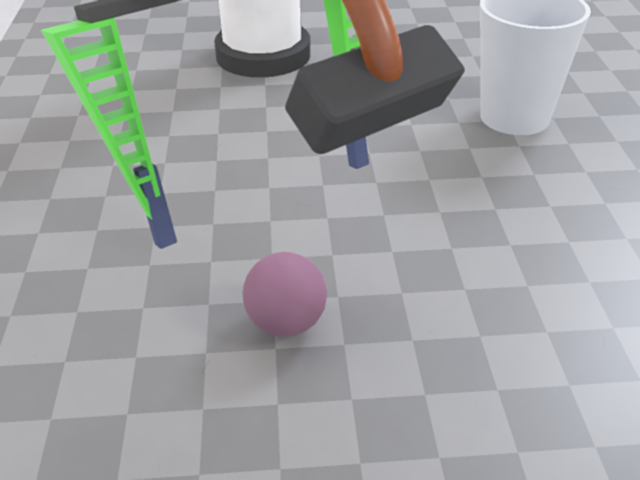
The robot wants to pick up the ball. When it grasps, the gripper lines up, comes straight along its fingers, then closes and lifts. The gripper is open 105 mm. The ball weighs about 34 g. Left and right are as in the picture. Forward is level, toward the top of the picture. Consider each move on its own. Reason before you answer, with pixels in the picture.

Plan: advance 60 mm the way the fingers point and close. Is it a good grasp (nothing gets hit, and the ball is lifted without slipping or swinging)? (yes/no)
Open fingertips: (203, 343) and (366, 264)
Their height above the table: 34 mm
Way in: clear.
The fingers overlap it by 12 mm from their tips.
They meet a corner or a slope.
That's too steep for friction to hold.
Answer: no

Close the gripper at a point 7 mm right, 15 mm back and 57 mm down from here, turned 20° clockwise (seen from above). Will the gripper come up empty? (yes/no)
Open fingertips: (187, 321) and (377, 286)
Their height above the table: 35 mm
Way in: clear.
The fingers overlap it by 9 mm from their tips.
They meet a corner or a slope.
That's too steep for friction to hold.
Answer: yes
